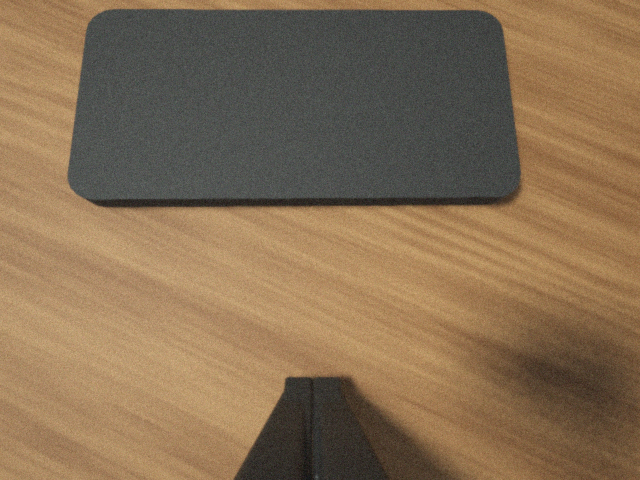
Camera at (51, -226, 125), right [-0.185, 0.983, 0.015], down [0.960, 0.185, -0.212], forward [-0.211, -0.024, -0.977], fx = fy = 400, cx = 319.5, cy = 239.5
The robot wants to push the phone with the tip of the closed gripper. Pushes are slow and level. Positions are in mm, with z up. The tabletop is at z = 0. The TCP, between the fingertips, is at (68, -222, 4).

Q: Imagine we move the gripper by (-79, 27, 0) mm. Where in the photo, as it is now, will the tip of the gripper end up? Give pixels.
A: (439, 152)

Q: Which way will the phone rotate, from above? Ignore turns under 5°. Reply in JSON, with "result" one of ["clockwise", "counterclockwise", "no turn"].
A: {"result": "counterclockwise"}

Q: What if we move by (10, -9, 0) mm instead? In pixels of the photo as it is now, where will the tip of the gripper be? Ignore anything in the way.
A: (274, 419)

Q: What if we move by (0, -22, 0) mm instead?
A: (238, 374)
